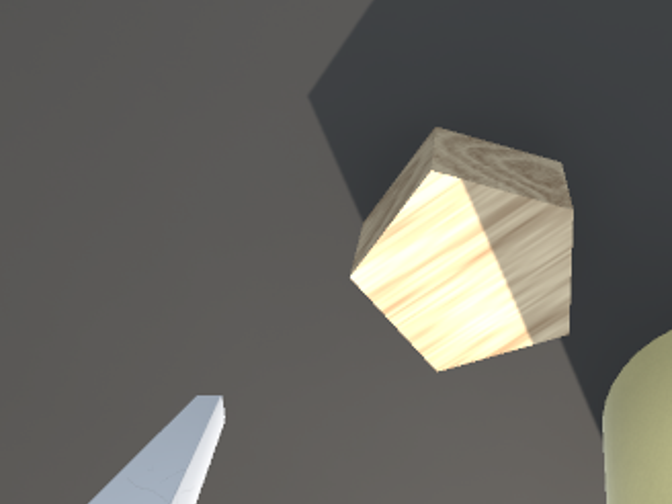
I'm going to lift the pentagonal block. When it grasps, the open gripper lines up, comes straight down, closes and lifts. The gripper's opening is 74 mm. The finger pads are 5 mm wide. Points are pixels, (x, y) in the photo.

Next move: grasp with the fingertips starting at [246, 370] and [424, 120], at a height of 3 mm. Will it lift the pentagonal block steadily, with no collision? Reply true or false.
false
